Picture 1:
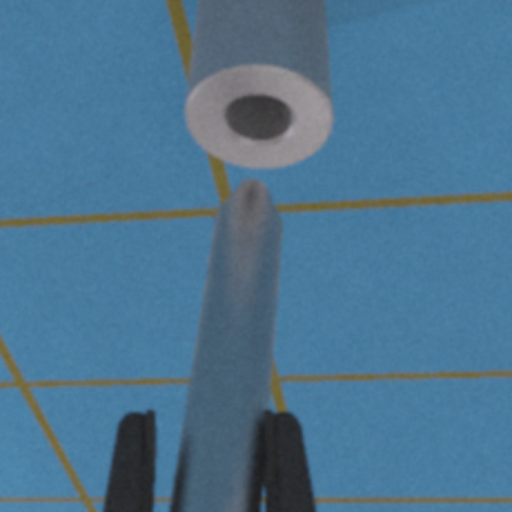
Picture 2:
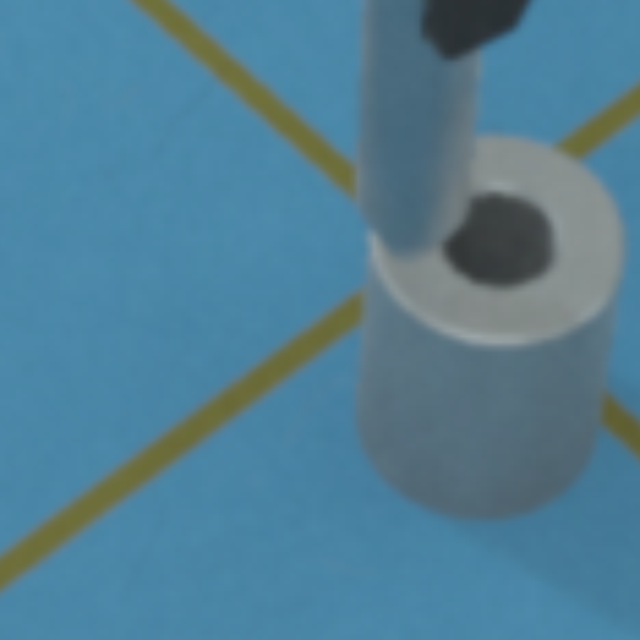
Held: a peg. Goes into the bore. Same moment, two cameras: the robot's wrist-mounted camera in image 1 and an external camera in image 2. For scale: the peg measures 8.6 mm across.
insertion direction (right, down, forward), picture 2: [-0.04, 0.66, 0.75]
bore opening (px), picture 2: [499, 234]
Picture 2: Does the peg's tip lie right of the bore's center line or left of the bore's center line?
left
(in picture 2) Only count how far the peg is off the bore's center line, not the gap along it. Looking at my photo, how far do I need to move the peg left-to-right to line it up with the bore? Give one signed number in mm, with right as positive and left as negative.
+6.5 mm
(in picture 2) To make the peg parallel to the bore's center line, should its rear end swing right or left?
right
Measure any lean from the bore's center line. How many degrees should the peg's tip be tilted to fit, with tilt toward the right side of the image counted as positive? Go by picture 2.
-2°
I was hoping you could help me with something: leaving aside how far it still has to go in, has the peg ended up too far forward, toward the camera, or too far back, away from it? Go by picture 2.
forward
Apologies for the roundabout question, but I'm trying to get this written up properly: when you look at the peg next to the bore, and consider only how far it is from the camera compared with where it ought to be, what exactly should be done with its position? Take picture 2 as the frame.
Move it farther from the camera
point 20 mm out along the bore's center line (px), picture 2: [518, 72]
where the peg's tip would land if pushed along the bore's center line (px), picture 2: [407, 275]
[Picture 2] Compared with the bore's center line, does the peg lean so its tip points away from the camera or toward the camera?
toward
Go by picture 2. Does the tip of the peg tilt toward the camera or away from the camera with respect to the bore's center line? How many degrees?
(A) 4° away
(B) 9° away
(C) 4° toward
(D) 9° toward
C
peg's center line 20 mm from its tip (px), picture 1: [235, 340]
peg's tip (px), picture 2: [410, 242]
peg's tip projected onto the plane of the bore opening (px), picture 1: [253, 161]
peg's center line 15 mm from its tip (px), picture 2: [418, 107]
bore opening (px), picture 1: [258, 121]
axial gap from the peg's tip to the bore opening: 4.3 mm
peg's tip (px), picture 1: [253, 188]
